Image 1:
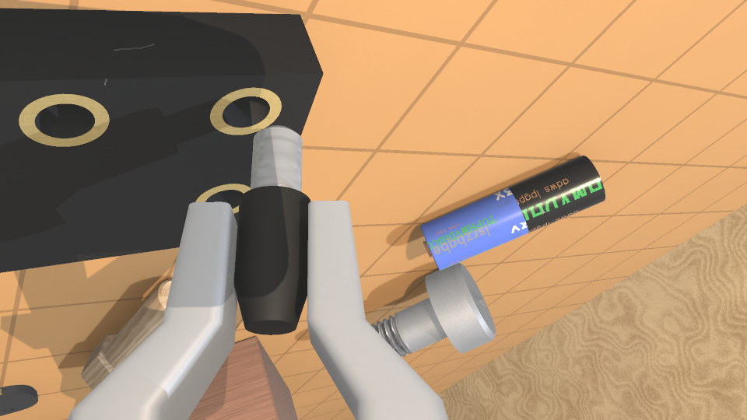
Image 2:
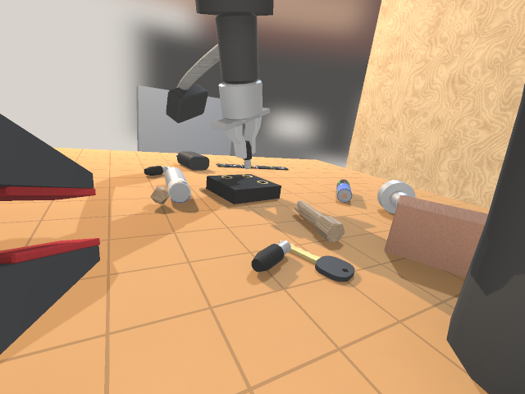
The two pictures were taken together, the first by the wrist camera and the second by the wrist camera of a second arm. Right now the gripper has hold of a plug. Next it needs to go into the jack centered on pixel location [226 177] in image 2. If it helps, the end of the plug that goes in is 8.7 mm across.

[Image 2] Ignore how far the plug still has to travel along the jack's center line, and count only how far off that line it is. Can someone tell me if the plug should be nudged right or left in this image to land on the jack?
It should be nudged left.
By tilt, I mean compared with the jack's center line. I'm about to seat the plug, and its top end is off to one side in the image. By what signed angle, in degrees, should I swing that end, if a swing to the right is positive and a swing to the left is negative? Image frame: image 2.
9.7°
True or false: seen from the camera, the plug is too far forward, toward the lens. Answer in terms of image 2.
False
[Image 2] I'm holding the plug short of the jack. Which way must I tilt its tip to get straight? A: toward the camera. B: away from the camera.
A
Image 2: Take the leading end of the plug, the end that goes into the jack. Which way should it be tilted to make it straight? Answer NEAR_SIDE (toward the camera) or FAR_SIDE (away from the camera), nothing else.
NEAR_SIDE
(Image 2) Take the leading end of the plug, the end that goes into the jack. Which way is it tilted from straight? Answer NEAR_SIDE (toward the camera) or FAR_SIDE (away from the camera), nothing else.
FAR_SIDE
